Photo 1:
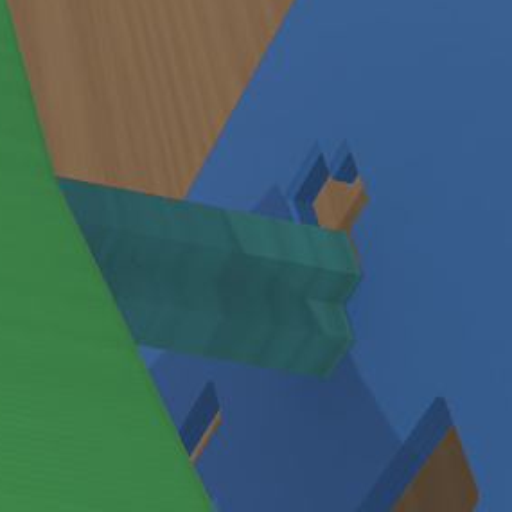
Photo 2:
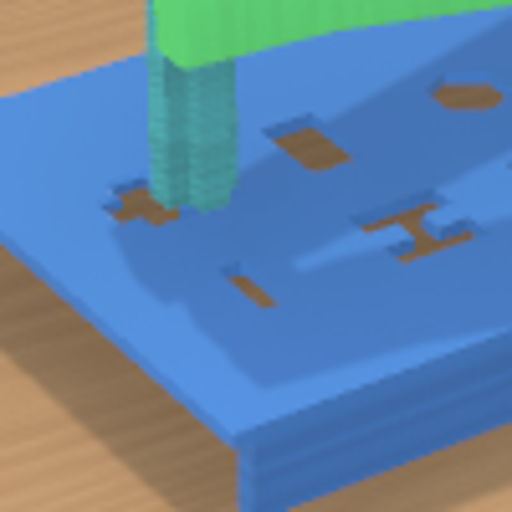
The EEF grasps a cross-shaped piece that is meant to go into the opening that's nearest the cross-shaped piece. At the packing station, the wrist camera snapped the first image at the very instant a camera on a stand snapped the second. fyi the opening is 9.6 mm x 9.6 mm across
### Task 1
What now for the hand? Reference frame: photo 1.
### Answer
Move the cross-shaped piece 4.3 mm up in the image and 2.3 mm away from the camera. Then push it straight in.
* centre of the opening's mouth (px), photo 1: [319, 228]
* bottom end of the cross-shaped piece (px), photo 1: [322, 303]
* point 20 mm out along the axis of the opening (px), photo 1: [13, 167]
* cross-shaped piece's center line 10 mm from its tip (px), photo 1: [167, 274]
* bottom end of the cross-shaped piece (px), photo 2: [195, 191]
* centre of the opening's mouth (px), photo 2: [149, 198]
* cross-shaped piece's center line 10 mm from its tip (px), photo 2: [192, 111]
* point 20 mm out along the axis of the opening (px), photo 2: [143, 36]
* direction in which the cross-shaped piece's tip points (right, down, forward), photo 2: [-0.05, 0.85, 0.52]
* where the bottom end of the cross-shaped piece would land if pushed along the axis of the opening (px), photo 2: [195, 192]
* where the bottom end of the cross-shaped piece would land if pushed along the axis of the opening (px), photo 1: [325, 303]

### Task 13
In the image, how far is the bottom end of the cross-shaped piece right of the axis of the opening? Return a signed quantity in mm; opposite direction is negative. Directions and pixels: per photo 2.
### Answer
4.8
